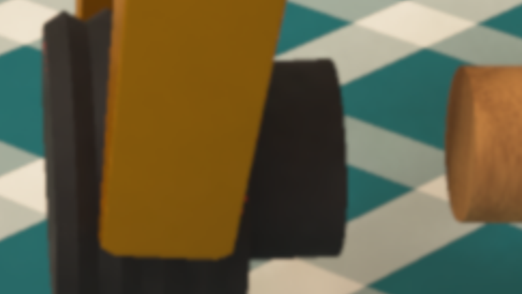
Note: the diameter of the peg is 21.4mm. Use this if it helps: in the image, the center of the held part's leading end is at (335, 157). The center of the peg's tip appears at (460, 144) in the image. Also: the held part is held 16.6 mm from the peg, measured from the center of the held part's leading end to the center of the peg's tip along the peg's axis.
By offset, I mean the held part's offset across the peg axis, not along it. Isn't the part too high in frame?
No

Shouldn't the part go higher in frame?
Yes

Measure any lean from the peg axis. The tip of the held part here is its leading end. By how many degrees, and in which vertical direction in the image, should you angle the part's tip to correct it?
3° down

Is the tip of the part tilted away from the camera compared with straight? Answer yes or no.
no

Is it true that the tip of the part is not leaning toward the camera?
No

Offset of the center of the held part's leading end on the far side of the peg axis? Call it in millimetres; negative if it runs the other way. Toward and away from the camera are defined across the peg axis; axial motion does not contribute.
3

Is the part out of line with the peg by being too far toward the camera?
No
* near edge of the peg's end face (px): (475, 144)
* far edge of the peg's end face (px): (444, 144)
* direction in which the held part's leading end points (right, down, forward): [1.00, -0.05, 0.00]
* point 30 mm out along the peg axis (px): (241, 143)
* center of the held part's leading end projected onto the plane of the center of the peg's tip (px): (455, 157)
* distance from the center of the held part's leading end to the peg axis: 4 mm
